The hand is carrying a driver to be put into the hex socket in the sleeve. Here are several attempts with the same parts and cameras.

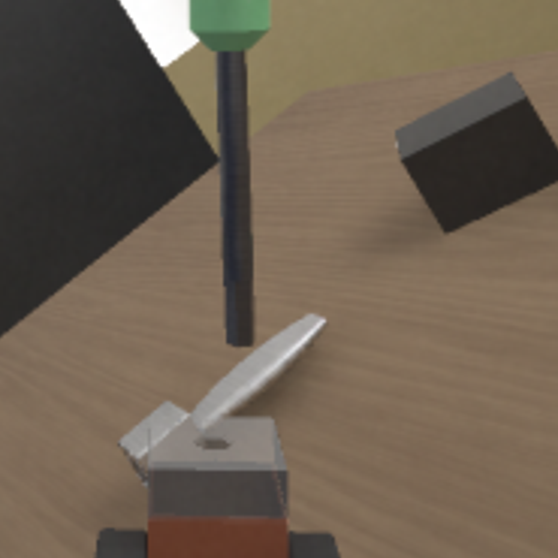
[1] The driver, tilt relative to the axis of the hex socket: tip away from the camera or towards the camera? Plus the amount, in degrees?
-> 2° away

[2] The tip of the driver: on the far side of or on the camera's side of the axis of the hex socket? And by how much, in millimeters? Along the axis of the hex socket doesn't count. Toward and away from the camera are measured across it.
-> 4.4 mm to the far side

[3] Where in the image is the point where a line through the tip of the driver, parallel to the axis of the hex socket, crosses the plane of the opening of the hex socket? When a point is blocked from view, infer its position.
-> (241, 430)

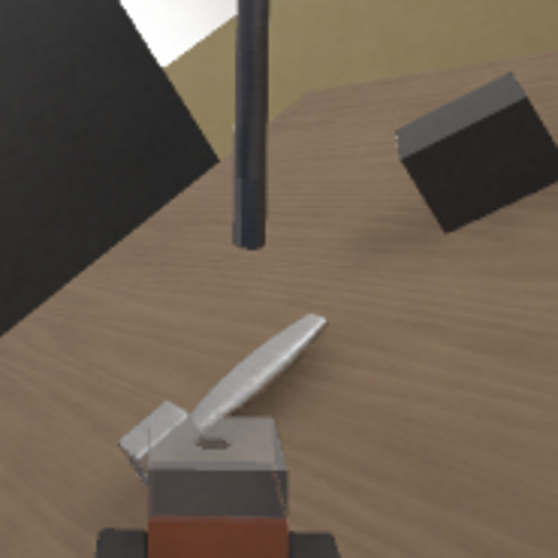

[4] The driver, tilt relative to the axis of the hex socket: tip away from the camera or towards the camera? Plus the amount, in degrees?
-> 0°

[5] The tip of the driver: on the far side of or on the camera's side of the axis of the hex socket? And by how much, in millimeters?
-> 5.2 mm to the camera's side

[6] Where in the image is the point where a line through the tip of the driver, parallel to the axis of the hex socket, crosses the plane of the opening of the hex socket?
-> (251, 458)
